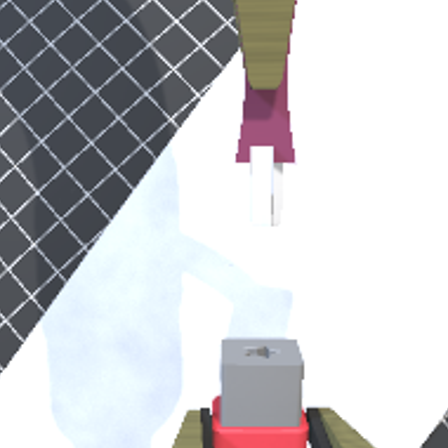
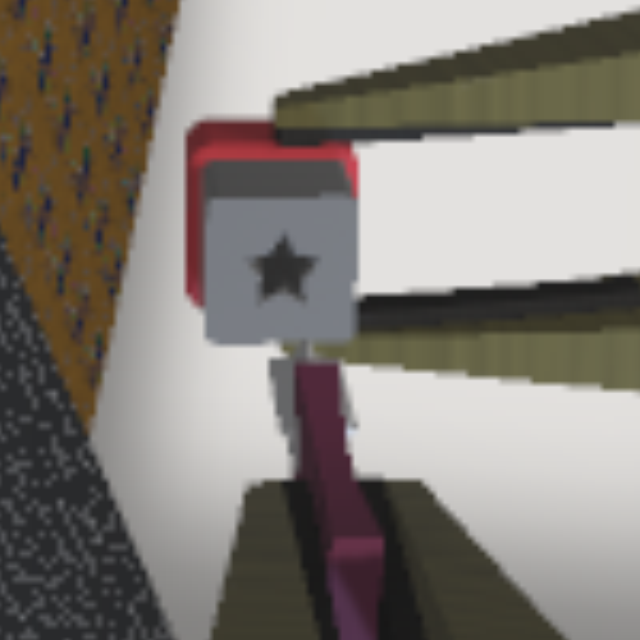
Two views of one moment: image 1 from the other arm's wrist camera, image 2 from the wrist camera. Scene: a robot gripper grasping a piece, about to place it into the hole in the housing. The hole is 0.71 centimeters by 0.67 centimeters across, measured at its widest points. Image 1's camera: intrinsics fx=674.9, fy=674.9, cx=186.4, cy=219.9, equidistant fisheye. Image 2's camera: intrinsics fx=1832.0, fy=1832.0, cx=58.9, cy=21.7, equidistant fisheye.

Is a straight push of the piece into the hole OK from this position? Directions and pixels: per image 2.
Yes. It's lined up and straight, so guide it straight in.
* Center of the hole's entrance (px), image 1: (261, 351)
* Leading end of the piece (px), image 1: (264, 225)
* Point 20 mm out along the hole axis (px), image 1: (263, 248)
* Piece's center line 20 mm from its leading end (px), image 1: (265, 116)
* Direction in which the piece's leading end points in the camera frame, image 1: [0.00, 0.99, 0.15]
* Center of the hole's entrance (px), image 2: (281, 271)
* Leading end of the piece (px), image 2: (302, 368)
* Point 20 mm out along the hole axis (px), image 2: (298, 349)
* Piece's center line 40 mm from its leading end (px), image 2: (352, 605)
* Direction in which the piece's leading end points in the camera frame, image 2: [0.04, -0.21, 0.98]
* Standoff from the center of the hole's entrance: 24.3 mm
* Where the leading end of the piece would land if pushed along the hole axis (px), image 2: (281, 271)
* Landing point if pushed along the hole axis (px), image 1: (261, 351)
